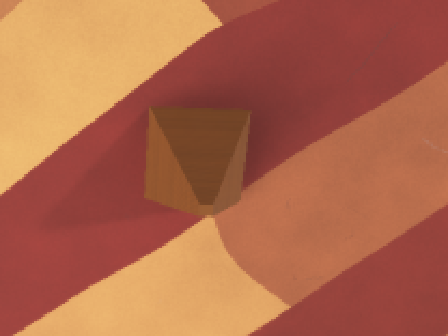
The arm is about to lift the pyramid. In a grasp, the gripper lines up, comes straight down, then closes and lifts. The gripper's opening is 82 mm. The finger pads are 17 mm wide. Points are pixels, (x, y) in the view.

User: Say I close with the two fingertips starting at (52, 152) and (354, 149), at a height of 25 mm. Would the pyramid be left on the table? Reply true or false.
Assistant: false
